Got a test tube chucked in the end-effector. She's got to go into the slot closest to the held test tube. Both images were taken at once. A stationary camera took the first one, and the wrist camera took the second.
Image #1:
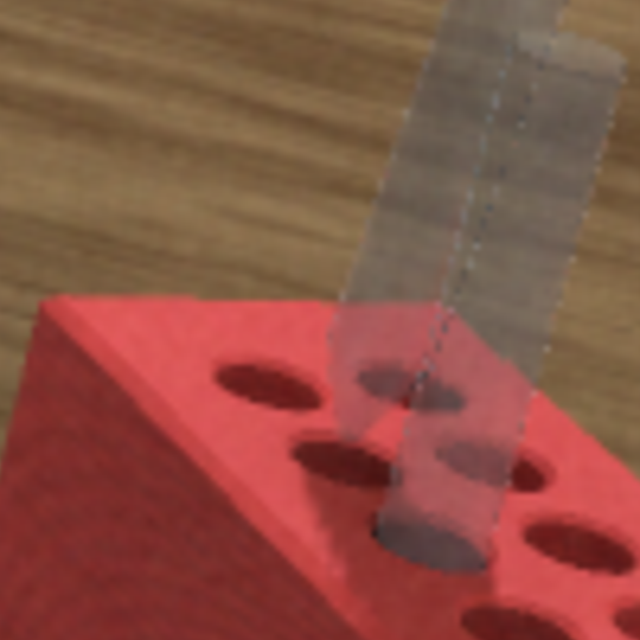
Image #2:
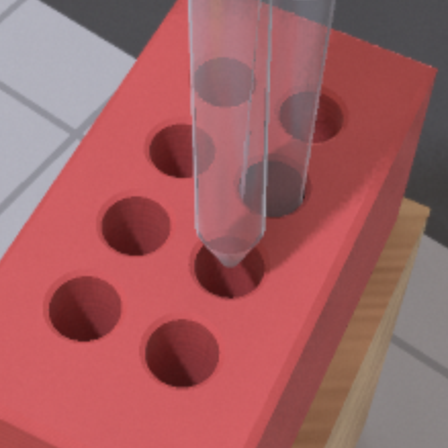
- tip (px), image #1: (348, 435)
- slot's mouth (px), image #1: (348, 459)
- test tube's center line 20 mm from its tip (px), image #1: (413, 258)
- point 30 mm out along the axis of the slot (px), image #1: (422, 187)
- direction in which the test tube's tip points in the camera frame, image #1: [-0.23, 0.91, 0.36]
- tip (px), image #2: (230, 260)
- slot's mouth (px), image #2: (229, 263)
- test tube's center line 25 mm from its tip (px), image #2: (230, 160)
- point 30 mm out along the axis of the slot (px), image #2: (240, 154)
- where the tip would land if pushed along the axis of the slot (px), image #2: (229, 268)
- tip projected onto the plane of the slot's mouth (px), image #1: (342, 455)

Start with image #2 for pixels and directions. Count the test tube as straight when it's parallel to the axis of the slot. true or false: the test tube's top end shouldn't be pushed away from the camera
true

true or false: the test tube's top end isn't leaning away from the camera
false

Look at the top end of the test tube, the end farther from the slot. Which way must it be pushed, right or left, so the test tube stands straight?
Right

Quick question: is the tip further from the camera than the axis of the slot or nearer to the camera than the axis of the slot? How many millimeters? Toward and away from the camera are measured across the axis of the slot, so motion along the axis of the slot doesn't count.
0.8 mm nearer

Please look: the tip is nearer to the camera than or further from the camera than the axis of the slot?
nearer
